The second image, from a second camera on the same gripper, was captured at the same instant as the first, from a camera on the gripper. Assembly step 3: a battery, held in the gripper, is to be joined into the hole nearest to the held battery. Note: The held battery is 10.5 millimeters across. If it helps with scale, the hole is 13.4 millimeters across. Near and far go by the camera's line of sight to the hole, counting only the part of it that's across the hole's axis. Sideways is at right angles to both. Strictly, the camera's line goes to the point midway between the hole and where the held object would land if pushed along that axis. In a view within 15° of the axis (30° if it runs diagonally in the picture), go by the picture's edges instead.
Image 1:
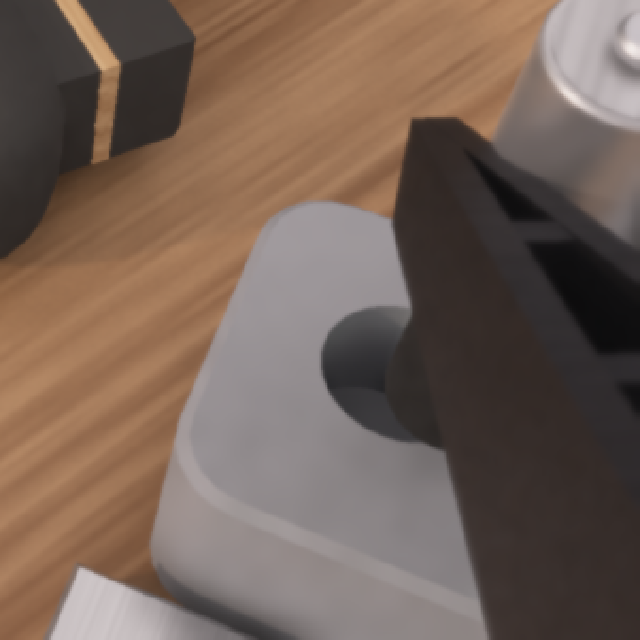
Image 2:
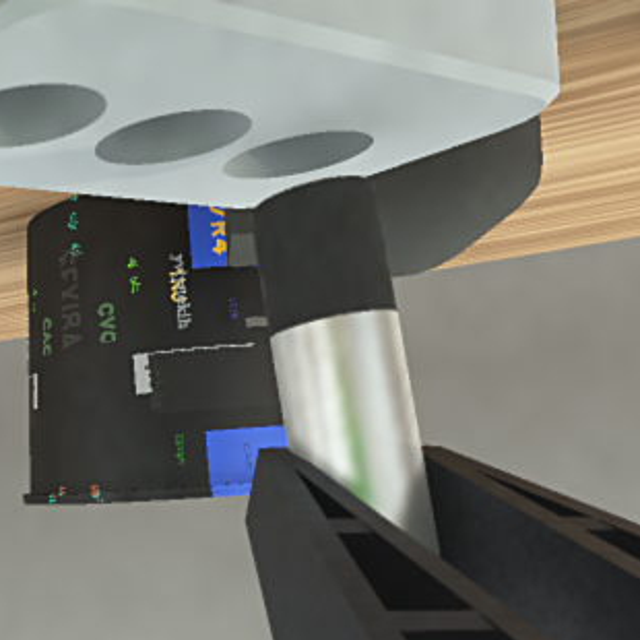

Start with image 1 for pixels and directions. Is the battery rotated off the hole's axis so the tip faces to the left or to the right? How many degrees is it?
0.0°

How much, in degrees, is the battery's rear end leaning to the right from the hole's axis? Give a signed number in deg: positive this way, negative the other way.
0.0

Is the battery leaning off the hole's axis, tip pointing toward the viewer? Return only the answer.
No

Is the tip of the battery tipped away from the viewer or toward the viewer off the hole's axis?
Away

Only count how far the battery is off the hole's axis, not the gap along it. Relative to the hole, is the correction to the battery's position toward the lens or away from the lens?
Away from the lens

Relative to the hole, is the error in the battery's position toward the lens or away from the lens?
Toward the lens
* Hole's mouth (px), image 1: [402, 371]
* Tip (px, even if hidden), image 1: [453, 394]
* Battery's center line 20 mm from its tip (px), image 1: [523, 271]
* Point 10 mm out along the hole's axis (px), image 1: [433, 307]
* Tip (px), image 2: [309, 196]
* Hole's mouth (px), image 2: [295, 156]
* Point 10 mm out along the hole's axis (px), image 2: [302, 259]
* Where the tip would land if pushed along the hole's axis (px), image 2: [305, 138]
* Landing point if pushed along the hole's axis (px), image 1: [435, 426]

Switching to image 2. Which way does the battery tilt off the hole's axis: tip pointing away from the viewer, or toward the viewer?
Away
